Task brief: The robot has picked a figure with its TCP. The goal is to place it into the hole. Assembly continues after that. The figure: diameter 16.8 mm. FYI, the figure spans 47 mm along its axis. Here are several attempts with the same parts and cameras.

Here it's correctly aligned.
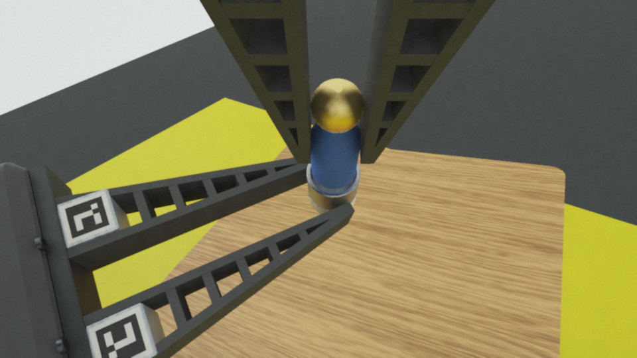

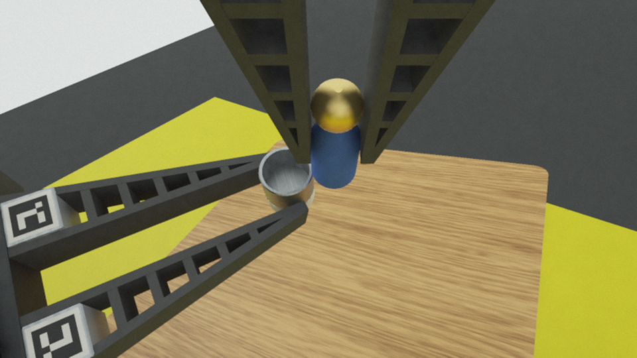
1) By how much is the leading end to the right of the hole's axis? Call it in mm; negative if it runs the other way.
18.0

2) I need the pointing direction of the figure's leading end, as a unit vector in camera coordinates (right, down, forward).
[0.00, 0.43, 0.90]

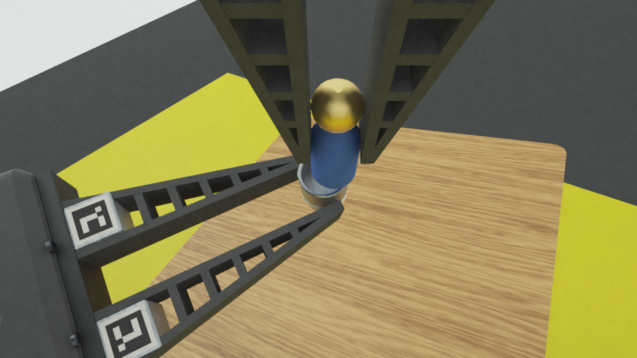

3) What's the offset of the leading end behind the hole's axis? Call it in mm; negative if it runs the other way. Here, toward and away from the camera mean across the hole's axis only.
-1.8

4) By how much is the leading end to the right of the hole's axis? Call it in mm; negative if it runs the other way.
4.0

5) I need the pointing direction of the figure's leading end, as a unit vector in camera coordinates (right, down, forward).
[0.00, 0.43, 0.90]

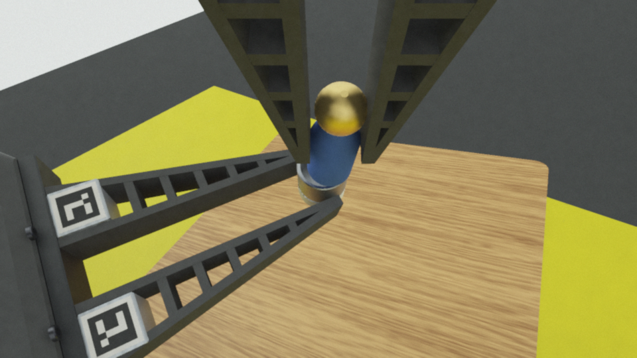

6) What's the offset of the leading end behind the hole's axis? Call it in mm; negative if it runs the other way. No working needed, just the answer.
-2.1

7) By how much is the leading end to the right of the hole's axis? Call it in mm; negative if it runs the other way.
2.3

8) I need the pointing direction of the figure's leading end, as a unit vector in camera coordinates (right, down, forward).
[-0.06, 0.37, 0.93]

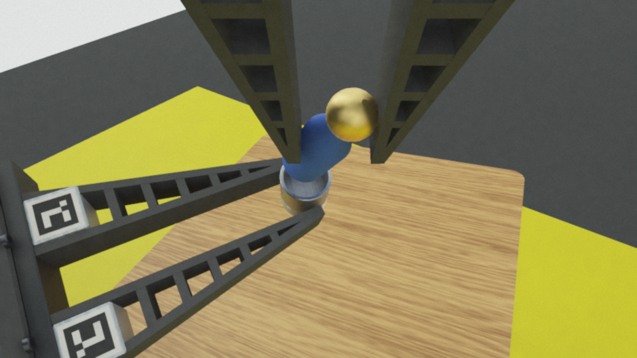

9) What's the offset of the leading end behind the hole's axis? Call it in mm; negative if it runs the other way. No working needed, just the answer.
1.7

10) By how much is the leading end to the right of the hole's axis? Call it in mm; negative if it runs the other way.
-1.5

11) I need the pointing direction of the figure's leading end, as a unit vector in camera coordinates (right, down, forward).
[-0.39, 0.29, 0.87]

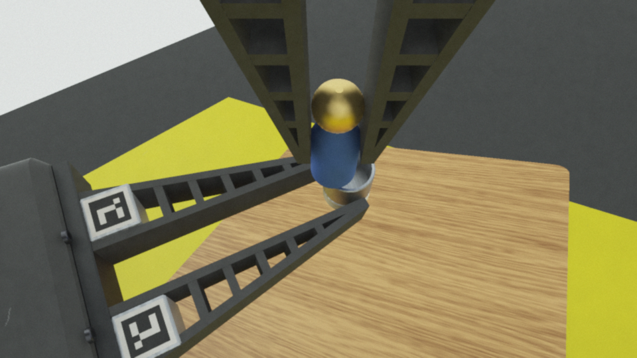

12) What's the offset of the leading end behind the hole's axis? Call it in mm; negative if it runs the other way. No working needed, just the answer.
-3.5

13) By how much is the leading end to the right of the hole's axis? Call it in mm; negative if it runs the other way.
-6.0

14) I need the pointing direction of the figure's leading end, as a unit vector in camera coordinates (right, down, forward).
[0.00, 0.42, 0.91]

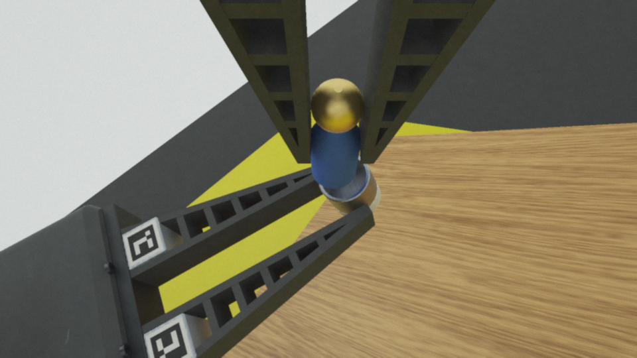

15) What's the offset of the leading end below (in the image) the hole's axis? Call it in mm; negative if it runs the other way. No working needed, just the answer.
-1.1

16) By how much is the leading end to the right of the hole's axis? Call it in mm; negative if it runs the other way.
-2.2

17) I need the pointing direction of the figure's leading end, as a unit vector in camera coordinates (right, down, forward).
[0.00, 0.43, 0.90]

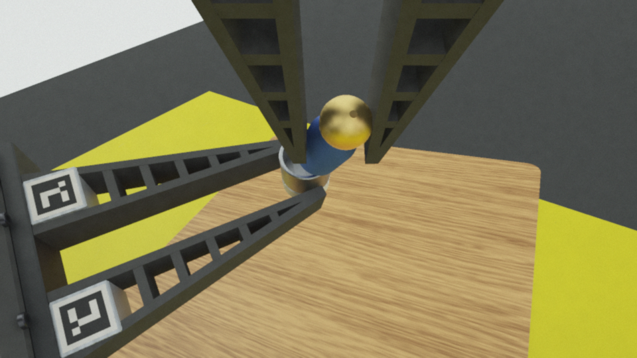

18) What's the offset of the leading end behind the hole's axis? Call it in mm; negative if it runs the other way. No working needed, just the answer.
-0.9

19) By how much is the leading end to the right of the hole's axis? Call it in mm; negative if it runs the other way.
5.0

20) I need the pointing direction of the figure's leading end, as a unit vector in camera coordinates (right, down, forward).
[-0.19, 0.16, 0.97]
